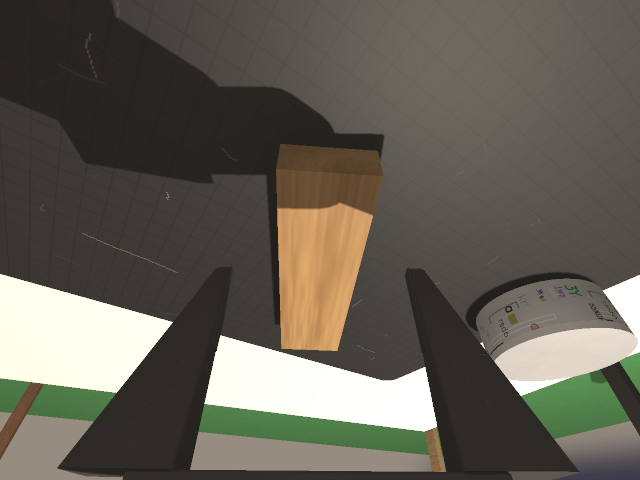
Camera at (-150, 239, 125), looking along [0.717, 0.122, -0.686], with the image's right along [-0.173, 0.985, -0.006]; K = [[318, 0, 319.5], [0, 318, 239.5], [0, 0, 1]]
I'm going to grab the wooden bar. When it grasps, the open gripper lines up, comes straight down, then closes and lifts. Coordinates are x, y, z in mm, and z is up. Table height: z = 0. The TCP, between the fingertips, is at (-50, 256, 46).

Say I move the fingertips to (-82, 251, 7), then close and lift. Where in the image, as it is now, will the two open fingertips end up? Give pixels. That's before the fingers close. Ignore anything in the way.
(237, 145) and (405, 146)

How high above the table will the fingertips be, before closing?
7 mm

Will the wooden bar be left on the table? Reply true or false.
true
